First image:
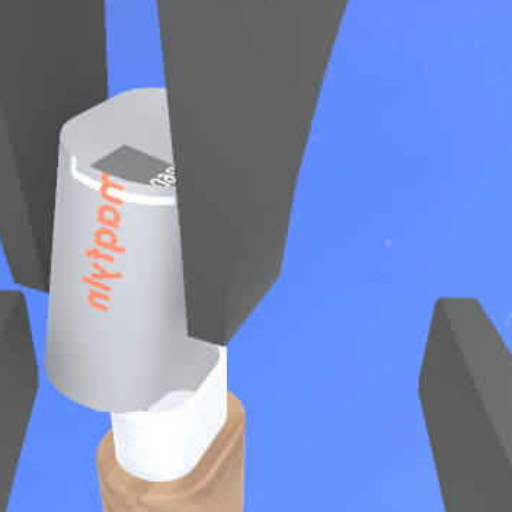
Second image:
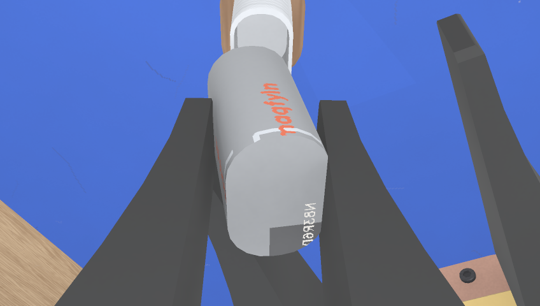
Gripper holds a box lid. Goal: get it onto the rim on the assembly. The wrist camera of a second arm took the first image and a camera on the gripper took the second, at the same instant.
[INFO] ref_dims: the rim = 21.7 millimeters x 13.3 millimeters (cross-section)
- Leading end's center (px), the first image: [127, 352]
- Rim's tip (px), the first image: [169, 370]
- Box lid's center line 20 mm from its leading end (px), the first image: [147, 229]
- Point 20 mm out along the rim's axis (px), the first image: [163, 256]
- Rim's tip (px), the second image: [261, 55]
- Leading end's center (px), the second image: [248, 101]
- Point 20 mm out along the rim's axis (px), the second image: [259, 108]
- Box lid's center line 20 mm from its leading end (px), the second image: [265, 155]
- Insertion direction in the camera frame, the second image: [0.01, -0.64, 0.77]
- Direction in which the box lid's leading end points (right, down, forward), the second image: [-0.18, -0.57, 0.80]
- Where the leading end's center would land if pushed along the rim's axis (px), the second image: [250, 82]
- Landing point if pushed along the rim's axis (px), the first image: [131, 392]
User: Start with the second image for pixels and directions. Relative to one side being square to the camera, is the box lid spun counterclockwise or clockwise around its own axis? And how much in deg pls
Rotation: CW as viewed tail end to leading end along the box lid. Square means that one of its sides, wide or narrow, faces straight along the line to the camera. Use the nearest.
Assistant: Clockwise, 14°
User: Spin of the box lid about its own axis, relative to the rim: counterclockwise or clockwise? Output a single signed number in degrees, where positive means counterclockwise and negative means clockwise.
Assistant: 0
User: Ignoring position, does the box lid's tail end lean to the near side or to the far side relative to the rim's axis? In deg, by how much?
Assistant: Near side, 4°
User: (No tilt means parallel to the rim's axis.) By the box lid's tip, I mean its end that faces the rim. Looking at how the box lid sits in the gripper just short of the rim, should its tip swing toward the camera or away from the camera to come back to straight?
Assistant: Its tip should swing 4° toward the camera.
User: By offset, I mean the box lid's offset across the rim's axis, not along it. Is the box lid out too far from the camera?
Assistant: Yes
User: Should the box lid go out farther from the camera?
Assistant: No
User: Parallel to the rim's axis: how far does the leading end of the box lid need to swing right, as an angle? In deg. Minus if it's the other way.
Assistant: 10
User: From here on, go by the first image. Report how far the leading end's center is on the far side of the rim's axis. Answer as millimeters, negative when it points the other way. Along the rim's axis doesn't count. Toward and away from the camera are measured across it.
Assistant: -4.4
